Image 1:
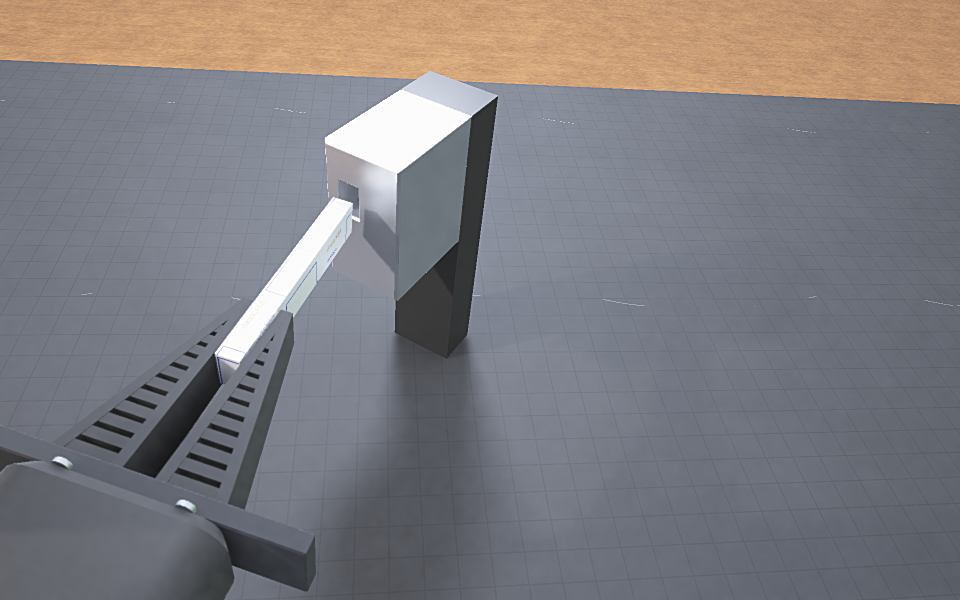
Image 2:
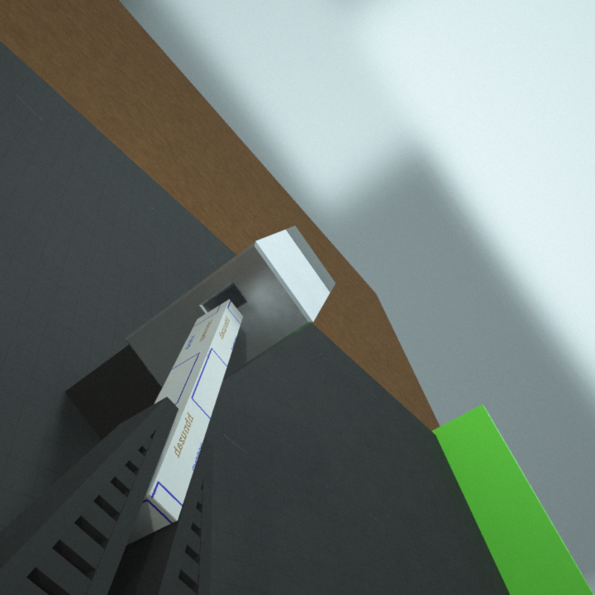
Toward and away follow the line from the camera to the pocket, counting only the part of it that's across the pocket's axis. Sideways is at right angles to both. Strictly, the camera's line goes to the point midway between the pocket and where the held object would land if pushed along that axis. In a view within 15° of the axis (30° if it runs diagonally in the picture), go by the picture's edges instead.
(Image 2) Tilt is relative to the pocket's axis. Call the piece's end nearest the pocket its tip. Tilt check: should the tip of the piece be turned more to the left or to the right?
right
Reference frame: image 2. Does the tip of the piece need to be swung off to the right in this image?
Yes.
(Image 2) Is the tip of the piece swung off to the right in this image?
No.
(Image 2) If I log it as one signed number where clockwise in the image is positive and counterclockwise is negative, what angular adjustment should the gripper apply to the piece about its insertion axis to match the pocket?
-3°
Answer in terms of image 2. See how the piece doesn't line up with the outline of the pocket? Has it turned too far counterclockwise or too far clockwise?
clockwise
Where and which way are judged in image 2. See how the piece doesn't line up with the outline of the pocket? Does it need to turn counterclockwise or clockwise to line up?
counterclockwise
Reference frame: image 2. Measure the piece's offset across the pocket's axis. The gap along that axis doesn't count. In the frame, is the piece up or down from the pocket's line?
It's down from the line in the frame.
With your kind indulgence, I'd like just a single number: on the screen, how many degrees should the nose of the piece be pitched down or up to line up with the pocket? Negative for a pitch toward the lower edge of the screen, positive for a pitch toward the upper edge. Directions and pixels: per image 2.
-12°
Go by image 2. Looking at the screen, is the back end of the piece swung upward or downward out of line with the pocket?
downward
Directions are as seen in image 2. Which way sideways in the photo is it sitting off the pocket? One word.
right
